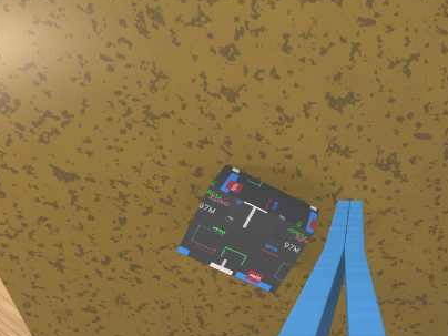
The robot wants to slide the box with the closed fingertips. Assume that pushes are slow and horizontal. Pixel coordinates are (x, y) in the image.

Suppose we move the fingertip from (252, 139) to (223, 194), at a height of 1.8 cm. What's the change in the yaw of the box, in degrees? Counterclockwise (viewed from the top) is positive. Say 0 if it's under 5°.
15

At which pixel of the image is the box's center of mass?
(250, 229)

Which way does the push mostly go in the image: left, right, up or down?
down
